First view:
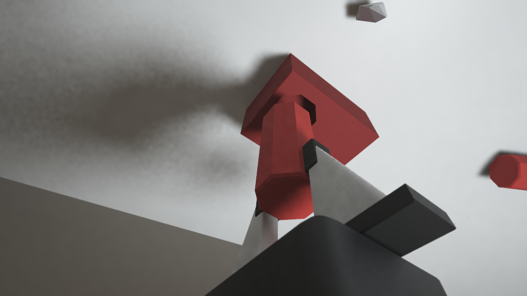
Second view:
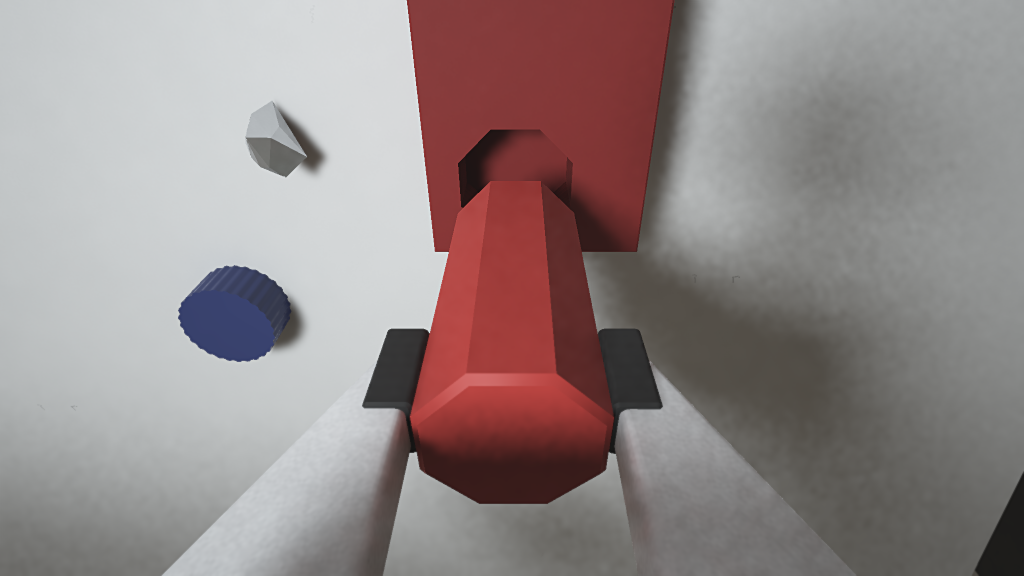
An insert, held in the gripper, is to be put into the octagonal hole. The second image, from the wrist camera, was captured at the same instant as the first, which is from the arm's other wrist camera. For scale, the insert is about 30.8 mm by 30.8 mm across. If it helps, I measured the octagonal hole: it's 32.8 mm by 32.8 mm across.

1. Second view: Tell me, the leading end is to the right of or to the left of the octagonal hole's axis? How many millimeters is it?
0 mm
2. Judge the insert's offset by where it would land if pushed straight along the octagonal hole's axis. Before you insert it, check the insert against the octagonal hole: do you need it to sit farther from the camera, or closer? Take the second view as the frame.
Closer
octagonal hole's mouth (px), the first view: [293, 115]
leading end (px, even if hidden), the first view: [286, 122]
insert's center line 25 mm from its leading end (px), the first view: [287, 142]
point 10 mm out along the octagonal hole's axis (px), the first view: [294, 122]
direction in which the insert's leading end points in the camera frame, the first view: [0.05, -0.58, 0.82]
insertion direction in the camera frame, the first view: [0.05, -0.58, 0.82]
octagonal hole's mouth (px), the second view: [515, 185]
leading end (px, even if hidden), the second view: [516, 232]
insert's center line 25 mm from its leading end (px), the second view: [515, 283]
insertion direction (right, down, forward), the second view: [0.01, -0.56, 0.83]
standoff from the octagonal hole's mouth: 16 mm
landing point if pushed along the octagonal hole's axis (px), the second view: [516, 206]
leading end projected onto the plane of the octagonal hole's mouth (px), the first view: [286, 111]
